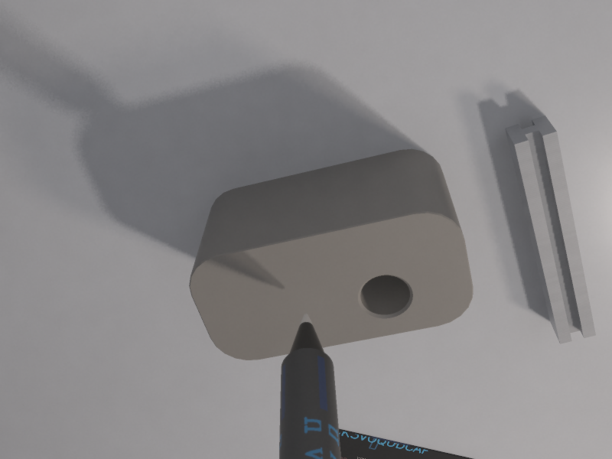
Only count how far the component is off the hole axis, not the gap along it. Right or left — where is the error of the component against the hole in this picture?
Left

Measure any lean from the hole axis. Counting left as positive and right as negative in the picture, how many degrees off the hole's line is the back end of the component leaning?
-3°

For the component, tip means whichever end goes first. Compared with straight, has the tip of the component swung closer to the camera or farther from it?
farther

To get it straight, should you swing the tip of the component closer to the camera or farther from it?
closer
